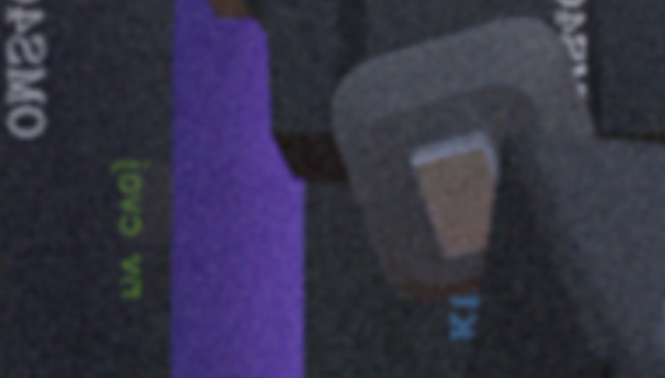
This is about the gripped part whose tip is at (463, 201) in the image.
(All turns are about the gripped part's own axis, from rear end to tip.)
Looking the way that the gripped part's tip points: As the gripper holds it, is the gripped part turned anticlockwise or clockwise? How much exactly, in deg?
17 deg clockwise
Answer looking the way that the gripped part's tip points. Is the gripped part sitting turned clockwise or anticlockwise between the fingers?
clockwise
